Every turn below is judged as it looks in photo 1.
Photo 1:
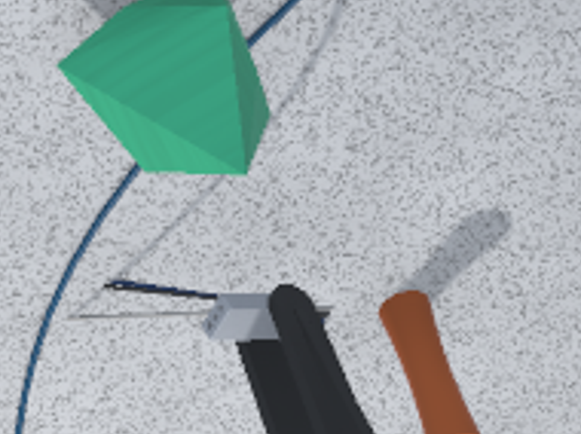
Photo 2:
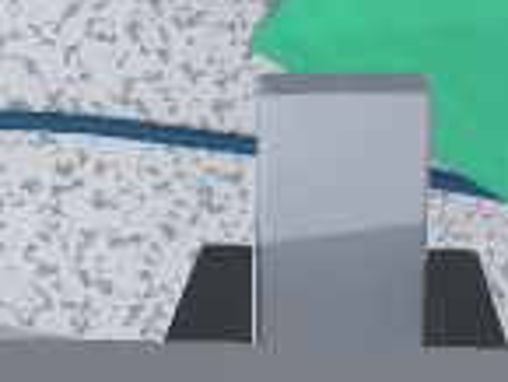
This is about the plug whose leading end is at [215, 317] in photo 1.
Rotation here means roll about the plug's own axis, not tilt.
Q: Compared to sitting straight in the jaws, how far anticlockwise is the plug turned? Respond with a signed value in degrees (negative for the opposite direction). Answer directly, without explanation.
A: +6
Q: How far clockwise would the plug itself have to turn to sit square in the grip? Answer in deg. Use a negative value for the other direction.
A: +6
